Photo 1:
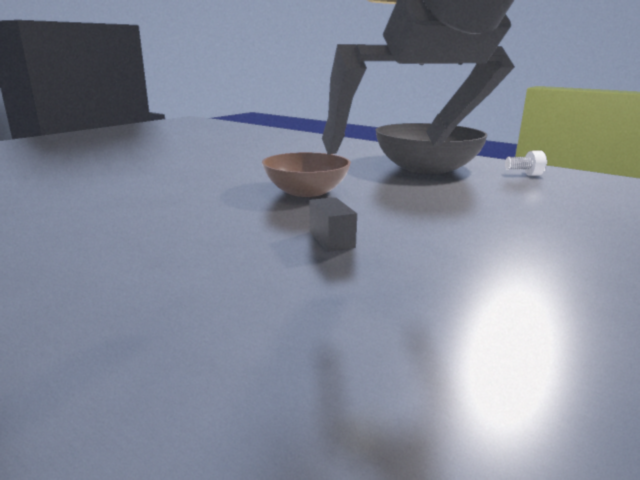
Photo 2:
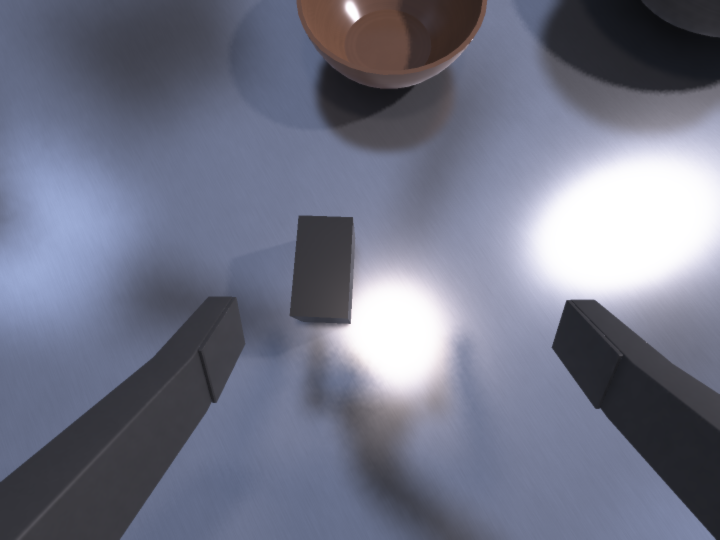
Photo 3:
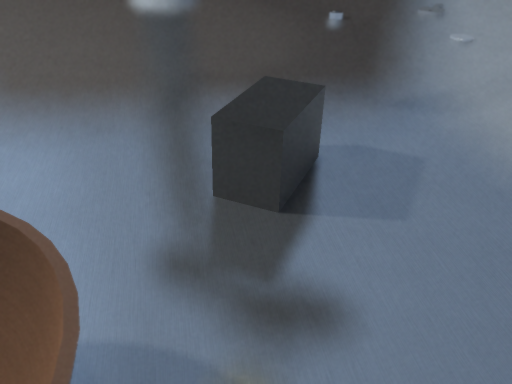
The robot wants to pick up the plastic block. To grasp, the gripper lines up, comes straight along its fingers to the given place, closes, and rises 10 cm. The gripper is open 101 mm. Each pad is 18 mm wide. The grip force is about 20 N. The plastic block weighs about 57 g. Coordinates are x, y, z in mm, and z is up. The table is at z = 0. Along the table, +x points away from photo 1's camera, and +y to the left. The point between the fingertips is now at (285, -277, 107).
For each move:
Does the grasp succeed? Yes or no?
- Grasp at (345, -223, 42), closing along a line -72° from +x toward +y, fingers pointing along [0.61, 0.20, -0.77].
No
